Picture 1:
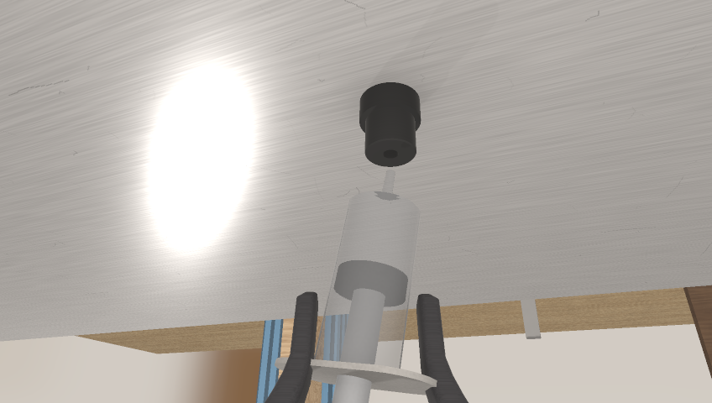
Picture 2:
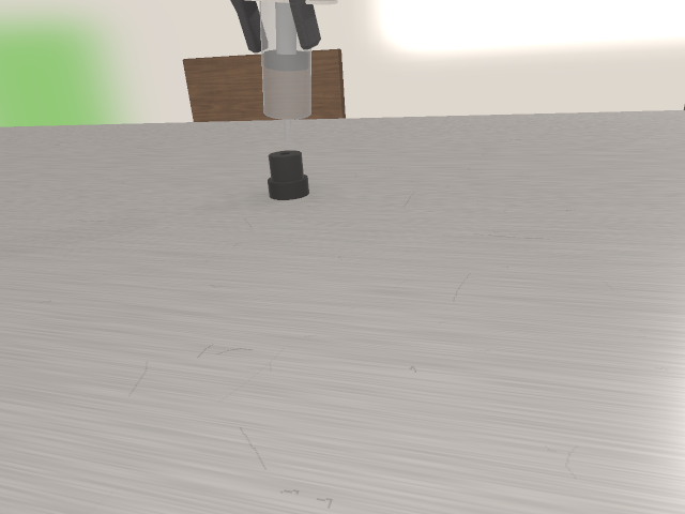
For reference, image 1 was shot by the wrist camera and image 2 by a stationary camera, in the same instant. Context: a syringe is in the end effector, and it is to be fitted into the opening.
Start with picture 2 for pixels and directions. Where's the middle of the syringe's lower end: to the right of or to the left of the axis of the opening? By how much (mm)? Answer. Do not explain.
2.2 mm right
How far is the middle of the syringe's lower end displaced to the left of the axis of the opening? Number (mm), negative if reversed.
-2.2
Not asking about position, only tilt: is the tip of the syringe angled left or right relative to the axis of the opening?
left
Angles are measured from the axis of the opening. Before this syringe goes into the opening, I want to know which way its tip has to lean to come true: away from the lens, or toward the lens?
Toward the lens
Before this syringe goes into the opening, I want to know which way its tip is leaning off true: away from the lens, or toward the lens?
Away from the lens
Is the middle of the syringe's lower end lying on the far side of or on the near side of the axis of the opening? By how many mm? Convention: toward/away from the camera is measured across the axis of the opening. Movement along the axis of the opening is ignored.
2.4 mm to the far side
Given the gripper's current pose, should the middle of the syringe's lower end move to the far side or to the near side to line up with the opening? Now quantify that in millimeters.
2.4 mm to the near side
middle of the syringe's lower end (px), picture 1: (390, 172)
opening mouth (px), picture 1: (390, 154)
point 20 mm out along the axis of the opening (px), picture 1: (391, 208)
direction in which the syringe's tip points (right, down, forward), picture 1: [0.18, -0.86, 0.48]
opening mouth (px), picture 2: (284, 153)
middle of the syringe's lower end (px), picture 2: (288, 142)
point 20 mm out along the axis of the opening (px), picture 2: (280, 112)
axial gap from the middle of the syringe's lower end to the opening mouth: 4.9 mm
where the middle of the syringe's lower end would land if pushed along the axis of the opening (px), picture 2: (289, 152)
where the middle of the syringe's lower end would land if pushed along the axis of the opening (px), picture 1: (390, 159)
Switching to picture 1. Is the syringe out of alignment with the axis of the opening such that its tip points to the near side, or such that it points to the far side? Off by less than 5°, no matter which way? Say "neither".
neither
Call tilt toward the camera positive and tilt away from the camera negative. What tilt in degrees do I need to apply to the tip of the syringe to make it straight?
+3°
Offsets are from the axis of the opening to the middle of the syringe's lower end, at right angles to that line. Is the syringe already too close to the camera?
No
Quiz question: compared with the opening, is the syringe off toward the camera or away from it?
Away from it
